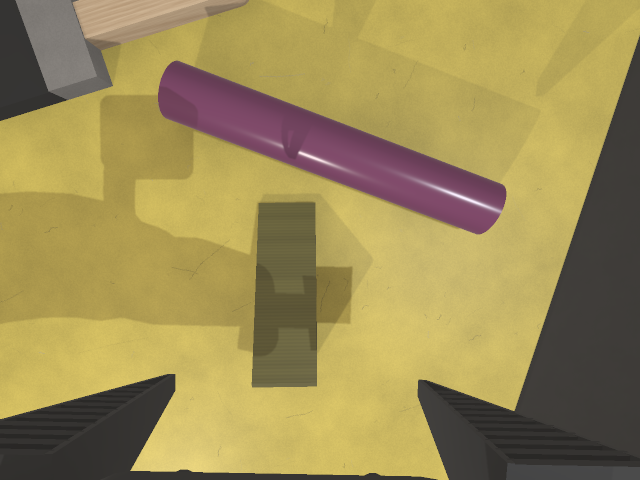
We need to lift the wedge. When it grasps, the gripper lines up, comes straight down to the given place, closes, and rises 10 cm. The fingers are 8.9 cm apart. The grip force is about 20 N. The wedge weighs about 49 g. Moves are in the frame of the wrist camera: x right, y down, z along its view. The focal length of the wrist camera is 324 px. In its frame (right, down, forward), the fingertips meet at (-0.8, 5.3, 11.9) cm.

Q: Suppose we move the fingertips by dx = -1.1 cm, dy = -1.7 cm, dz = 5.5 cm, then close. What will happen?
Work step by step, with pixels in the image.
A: Open fingertips: (199, 305) and (366, 309)
Their height above the table: 1.5 cm
Way in: clear.
The fingers overlap it by 1.0 cm from their tips.
Width at the pads: 3.1 cm
Once gripped, the pads press on it head-on.
Weight: about 49 g
Center of mass: (287, 307), 0.2 cm horizontally from the middle of where it's gripped
The pads can hold that.
Answer: It's held firmly, and lifts cleanly.

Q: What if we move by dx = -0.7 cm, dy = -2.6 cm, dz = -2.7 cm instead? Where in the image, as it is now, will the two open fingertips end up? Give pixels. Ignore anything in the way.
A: (110, 331) and (422, 338)

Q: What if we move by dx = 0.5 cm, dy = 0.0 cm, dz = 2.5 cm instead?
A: (212, 357) and (412, 361)

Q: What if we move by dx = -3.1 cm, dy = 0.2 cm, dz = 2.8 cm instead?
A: (134, 359) and (331, 363)

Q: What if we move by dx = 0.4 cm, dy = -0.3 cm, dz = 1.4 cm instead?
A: (199, 360) and (416, 365)
